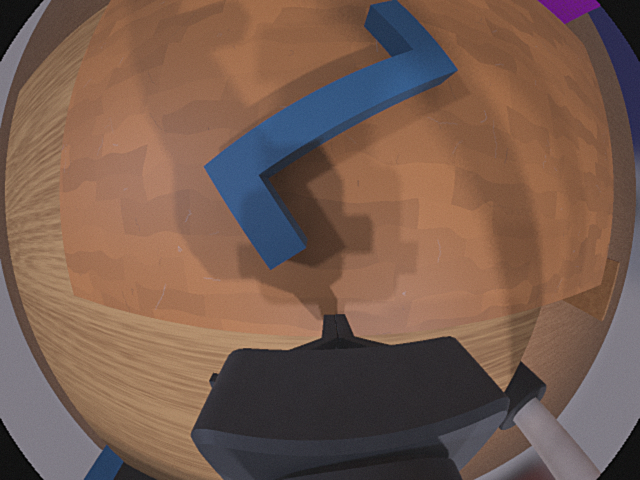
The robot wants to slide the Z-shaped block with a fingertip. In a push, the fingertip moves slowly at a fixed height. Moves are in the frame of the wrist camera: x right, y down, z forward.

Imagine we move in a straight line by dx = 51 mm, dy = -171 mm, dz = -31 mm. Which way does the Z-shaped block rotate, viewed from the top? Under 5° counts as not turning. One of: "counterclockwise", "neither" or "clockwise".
counterclockwise
